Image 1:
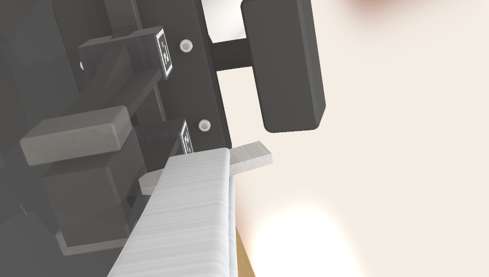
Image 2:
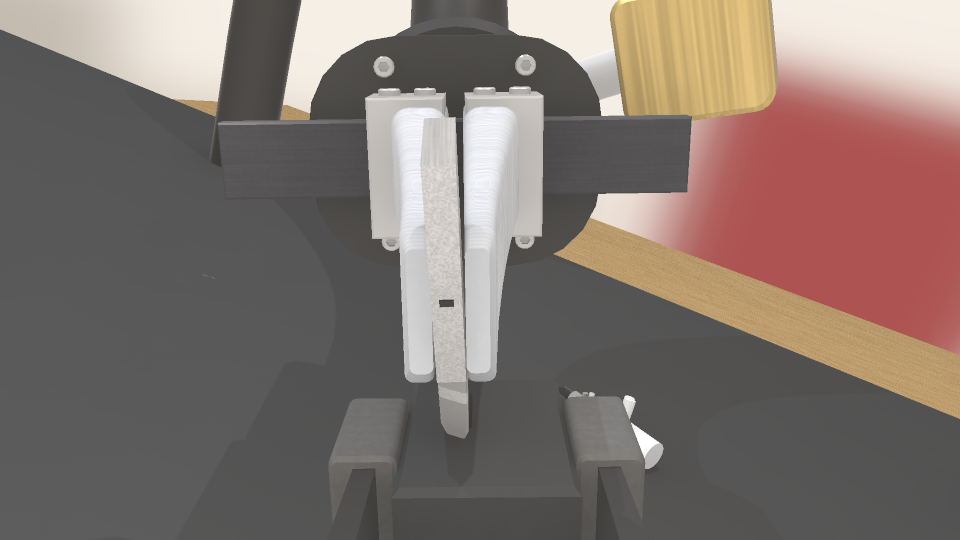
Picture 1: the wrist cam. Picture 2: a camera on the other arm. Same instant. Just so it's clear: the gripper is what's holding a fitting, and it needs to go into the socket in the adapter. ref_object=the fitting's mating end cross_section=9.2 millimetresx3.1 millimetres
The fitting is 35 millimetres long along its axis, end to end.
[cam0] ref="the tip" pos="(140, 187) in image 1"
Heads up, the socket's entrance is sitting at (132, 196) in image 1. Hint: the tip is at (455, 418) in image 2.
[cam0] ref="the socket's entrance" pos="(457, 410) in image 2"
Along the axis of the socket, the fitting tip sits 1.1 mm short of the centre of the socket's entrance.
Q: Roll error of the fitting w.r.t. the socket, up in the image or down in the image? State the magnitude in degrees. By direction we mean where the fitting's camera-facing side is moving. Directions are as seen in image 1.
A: 1° down

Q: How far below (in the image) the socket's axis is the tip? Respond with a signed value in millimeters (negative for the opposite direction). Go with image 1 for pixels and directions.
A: -1.8

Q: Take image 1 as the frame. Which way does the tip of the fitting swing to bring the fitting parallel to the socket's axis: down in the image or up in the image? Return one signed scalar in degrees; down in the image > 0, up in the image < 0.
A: -7

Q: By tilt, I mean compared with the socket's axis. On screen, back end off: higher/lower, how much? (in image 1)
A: Higher, 7°

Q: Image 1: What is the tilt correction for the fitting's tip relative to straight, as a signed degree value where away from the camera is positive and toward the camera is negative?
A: +17°

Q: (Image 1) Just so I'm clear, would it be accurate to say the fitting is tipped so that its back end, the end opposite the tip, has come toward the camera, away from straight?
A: No

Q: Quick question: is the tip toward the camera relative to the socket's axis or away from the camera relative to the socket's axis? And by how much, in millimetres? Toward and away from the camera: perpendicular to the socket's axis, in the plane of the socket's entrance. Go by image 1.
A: 4.0 mm away

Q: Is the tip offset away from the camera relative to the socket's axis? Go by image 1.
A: Yes

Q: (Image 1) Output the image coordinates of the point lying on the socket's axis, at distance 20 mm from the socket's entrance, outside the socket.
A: (209, 183)

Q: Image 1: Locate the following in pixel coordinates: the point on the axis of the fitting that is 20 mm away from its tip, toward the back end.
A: (213, 166)

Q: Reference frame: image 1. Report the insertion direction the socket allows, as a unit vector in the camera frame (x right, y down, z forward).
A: [-0.98, 0.17, 0.08]

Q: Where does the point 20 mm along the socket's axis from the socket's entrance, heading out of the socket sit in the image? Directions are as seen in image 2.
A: (454, 252)

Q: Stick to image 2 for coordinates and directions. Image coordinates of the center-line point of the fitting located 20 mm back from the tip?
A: (447, 277)

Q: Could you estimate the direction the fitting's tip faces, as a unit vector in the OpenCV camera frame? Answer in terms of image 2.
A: [0.03, 0.83, 0.55]

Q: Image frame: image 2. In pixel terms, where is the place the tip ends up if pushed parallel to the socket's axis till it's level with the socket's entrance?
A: (456, 427)

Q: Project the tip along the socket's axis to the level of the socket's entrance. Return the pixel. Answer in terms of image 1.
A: (136, 188)
